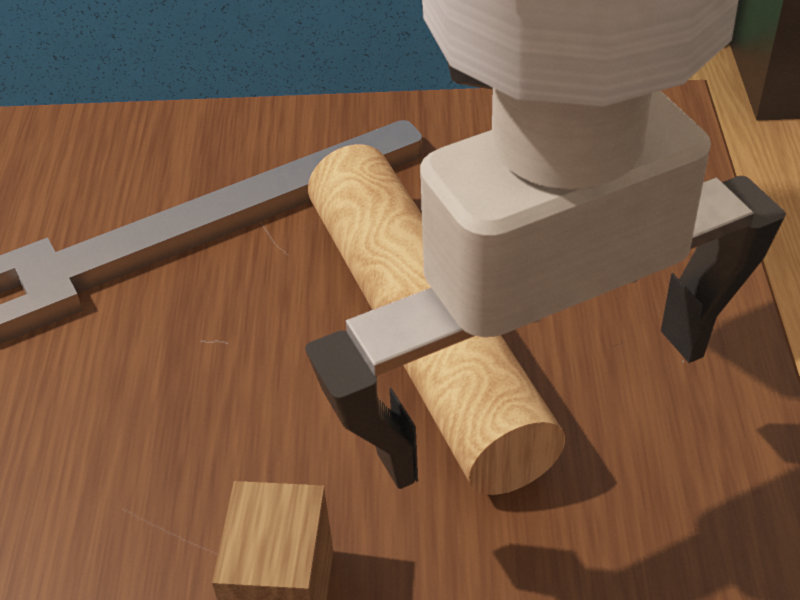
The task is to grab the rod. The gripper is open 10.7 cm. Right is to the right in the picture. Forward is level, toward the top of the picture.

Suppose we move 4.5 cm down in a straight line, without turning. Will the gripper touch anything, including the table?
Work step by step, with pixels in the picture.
Path of the gripper's tip: (545, 402) to (539, 477)
Height above the table: 5.4 cm to 0.9 cm
Nothing is in the way.
Answer: No.
